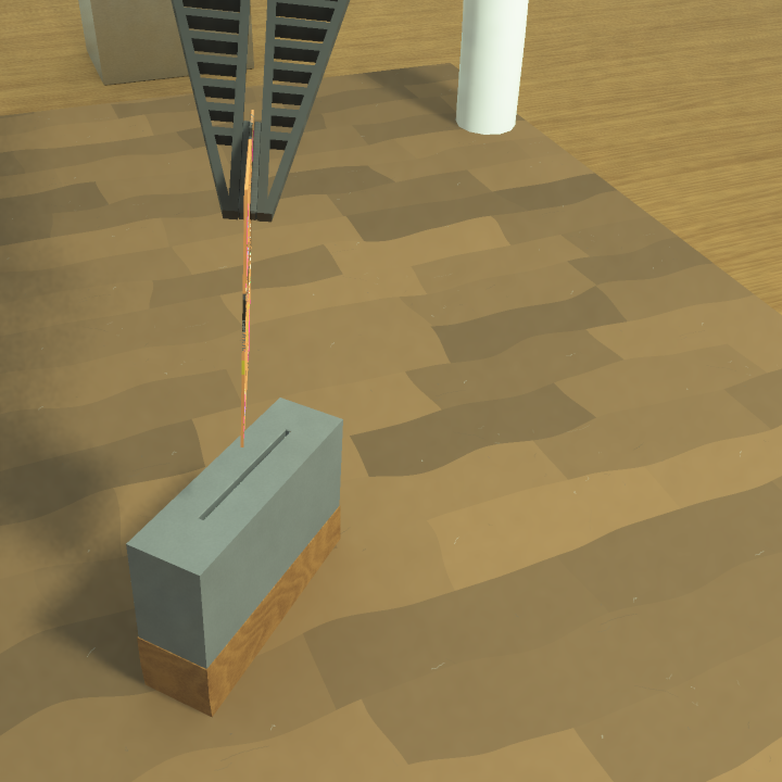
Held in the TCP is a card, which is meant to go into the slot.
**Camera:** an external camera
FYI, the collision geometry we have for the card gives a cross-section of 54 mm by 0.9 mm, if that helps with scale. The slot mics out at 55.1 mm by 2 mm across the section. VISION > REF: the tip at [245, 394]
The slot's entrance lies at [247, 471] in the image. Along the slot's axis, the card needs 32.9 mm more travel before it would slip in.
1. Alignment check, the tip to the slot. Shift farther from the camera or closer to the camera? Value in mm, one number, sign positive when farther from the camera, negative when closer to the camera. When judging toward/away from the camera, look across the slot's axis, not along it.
-0.3
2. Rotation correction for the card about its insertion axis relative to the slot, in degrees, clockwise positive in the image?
+31
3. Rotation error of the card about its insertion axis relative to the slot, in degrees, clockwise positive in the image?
-31
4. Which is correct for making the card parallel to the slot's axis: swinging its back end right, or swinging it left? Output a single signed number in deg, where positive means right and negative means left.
-2
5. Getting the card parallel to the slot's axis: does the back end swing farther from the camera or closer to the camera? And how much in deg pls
farther, 2°
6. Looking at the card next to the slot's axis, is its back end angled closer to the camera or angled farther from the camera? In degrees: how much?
closer, 2°
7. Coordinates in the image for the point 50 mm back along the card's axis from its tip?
[247, 261]
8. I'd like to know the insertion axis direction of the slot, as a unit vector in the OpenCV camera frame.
[-0.06, 0.82, 0.57]
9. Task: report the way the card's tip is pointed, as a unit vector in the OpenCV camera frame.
[-0.11, 0.79, 0.60]
